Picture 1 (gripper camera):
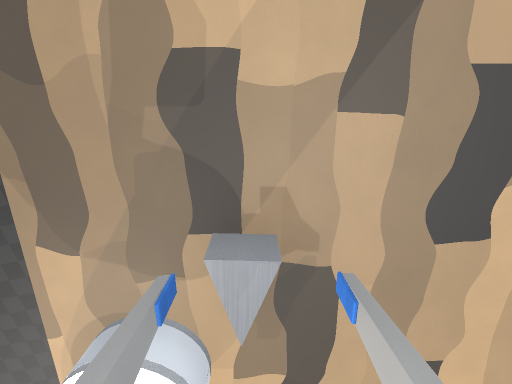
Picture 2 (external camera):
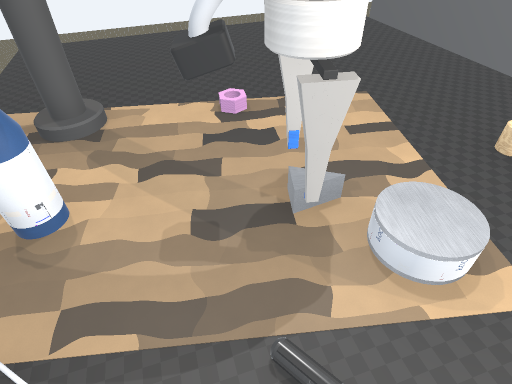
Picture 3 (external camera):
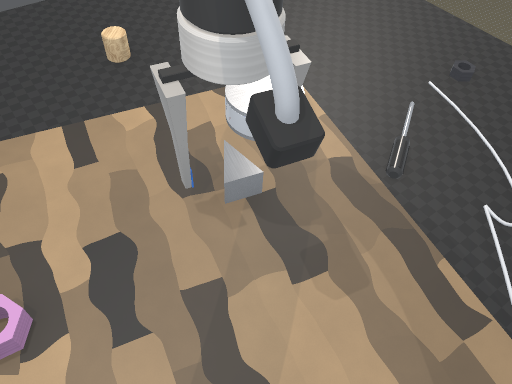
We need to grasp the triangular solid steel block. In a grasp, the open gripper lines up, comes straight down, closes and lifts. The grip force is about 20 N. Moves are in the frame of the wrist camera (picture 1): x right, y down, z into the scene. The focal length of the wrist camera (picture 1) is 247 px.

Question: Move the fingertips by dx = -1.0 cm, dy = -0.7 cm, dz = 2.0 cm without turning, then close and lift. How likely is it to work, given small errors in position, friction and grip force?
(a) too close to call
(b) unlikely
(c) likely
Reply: c

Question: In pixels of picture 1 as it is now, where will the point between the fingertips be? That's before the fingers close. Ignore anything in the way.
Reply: (239, 256)

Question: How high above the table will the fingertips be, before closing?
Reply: 1.1 cm

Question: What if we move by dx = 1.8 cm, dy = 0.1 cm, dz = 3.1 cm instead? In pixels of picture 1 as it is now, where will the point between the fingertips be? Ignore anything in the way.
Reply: (286, 264)

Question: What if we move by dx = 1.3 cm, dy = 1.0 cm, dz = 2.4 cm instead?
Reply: (278, 284)

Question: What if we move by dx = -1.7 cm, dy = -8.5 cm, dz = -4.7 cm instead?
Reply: (198, 53)

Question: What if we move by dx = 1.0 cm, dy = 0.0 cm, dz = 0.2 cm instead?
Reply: (276, 280)

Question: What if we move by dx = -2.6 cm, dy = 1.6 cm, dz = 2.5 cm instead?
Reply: (212, 294)

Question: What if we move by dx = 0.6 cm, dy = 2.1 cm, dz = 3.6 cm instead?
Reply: (265, 294)
